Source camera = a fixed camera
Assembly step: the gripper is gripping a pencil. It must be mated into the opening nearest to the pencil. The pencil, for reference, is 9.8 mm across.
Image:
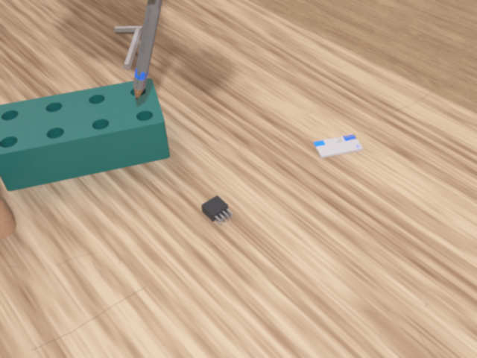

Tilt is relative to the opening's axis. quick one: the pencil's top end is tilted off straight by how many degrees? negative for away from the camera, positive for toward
+9°
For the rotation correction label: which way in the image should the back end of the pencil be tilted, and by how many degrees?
Left, 16°
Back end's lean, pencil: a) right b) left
a
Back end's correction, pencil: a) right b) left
b
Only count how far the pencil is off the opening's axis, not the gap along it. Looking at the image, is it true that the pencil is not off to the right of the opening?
Yes
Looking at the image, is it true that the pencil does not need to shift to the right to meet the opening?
No
